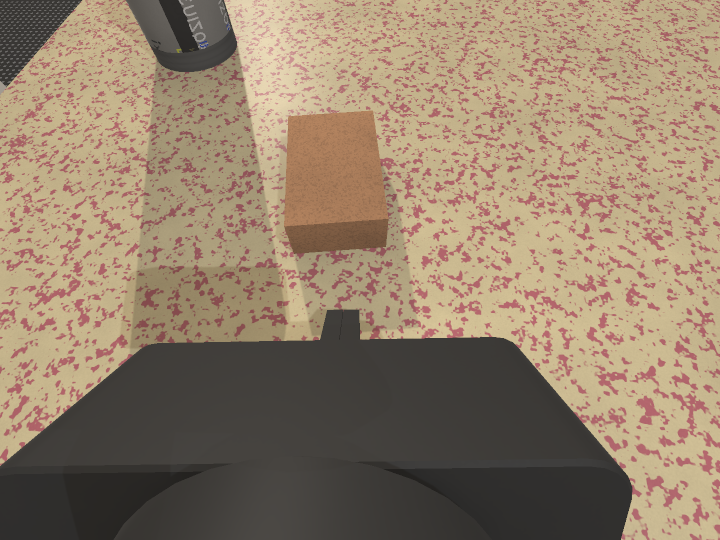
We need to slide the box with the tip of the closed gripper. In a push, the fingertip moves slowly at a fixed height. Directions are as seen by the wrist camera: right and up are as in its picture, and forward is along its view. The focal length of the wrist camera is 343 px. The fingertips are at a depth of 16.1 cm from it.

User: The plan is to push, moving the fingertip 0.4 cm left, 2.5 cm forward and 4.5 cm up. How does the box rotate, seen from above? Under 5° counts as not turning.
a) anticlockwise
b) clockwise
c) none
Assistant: c
